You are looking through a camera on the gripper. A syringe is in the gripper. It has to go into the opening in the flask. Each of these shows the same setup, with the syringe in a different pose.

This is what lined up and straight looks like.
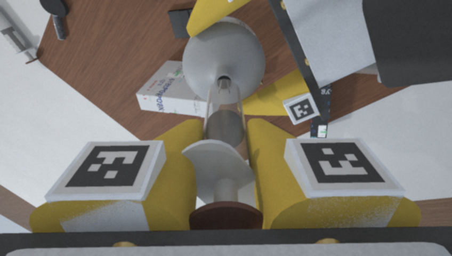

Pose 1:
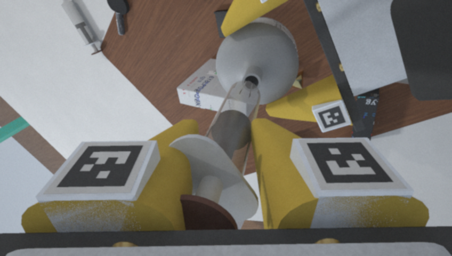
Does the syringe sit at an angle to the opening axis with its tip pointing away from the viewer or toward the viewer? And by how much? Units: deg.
away, 1°
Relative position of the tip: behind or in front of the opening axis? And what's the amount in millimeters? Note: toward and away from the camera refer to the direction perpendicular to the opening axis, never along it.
behind, 0.6 mm
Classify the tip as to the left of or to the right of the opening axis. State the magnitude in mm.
left, 1.3 mm
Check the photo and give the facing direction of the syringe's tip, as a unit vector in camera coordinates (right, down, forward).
[0.21, -0.51, 0.83]

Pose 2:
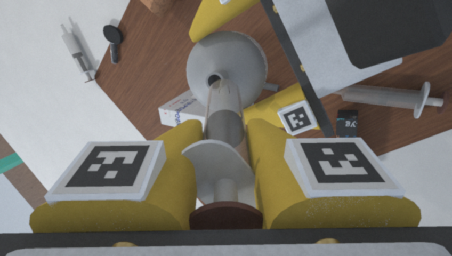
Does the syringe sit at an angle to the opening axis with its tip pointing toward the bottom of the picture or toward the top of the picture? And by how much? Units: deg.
up, 11°
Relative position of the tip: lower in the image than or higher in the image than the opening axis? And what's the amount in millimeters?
lower, 0.2 mm
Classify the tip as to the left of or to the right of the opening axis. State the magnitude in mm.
right, 5.7 mm
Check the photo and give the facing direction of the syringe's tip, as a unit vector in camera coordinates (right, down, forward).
[-0.01, -0.54, 0.84]

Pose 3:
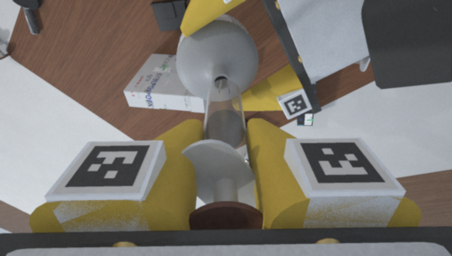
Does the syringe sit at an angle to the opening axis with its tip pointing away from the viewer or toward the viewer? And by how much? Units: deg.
away, 4°
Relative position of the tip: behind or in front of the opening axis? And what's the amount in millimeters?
in front, 0.5 mm
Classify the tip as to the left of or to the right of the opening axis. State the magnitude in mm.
right, 1.6 mm
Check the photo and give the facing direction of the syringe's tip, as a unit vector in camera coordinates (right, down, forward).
[-0.01, -0.54, 0.84]
